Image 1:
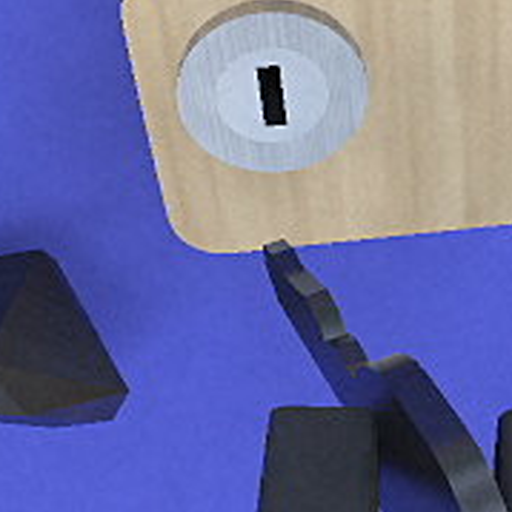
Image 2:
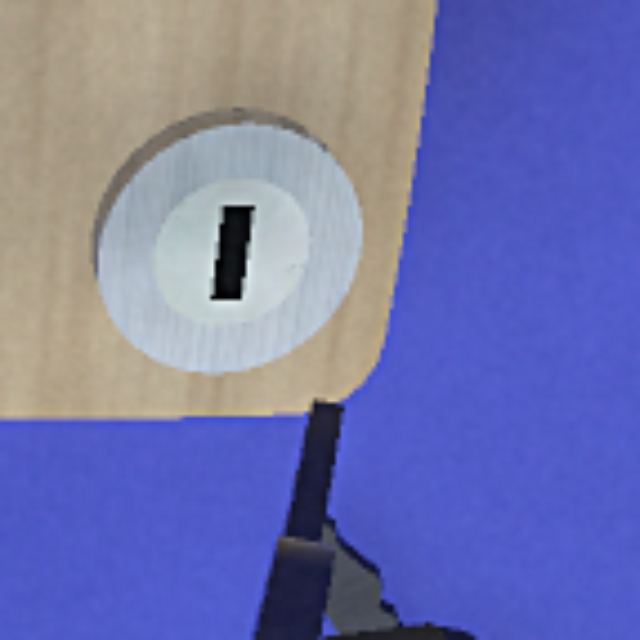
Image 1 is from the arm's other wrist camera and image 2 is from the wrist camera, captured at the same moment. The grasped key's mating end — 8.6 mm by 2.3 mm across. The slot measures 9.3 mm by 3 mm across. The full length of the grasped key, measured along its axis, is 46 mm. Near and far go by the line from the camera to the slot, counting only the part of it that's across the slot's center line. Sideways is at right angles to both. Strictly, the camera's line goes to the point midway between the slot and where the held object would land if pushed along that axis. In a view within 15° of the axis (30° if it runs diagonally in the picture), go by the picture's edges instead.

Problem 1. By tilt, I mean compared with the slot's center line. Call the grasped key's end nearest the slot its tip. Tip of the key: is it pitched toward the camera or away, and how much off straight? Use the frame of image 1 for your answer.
Away, 3°
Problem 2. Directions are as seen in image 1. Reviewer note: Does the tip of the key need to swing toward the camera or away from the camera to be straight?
The tip needs to swing 3° toward the camera.
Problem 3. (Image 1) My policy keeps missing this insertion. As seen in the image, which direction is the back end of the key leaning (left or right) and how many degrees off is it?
Right, 21 degrees
